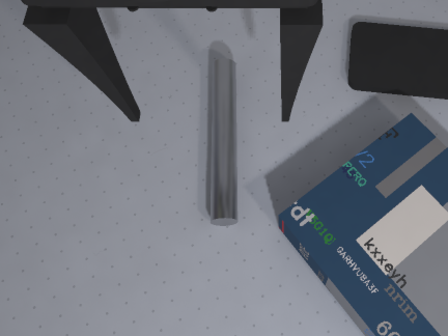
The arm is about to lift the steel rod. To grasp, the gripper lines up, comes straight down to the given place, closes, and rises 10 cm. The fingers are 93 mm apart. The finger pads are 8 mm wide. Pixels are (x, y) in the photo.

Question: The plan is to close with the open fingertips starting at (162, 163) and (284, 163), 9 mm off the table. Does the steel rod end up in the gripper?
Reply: Yes.
